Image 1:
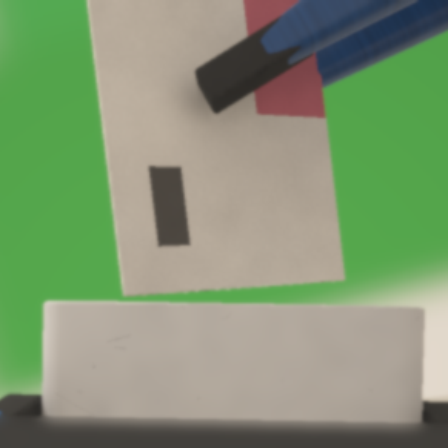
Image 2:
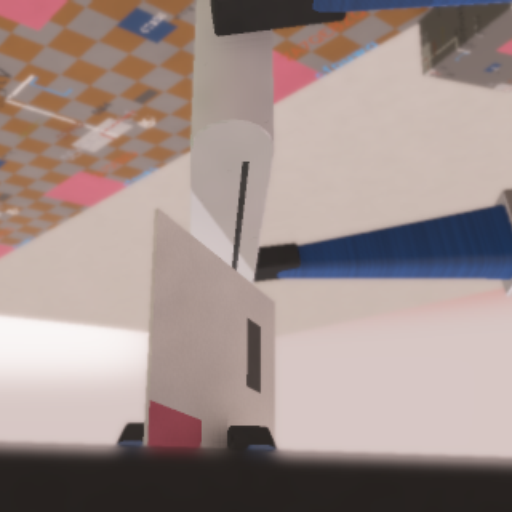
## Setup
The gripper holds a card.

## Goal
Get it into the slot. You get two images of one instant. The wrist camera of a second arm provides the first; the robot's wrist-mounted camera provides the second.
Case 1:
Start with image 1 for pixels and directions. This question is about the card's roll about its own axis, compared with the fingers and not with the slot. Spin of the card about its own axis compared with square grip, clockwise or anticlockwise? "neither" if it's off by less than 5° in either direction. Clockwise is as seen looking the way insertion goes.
Anticlockwise
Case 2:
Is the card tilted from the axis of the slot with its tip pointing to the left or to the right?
Right
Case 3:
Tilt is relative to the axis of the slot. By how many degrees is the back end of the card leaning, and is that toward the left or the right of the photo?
8°, toward the left.
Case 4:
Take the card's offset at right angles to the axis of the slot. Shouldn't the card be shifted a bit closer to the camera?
Yes
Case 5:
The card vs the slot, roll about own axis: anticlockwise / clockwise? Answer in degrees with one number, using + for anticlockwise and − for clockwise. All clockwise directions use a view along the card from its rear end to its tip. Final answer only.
30
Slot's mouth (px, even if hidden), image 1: (245, 305)
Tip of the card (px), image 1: (242, 287)
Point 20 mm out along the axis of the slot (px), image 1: (247, 210)
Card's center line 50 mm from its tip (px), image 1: (215, 56)
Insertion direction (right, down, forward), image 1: [-0.02, 1.00, 0.02]
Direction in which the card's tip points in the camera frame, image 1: [0.12, 0.99, 0.02]
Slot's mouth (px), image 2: (236, 244)
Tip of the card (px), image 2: (223, 261)
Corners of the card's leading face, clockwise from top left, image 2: (158, 211), (162, 210), (272, 299), (269, 300)
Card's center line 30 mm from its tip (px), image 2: (220, 392)
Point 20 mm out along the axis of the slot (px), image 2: (236, 324)
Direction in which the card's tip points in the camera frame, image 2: [0.04, -0.97, 0.26]
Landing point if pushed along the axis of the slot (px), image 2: (223, 246)
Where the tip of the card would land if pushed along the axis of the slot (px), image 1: (242, 306)
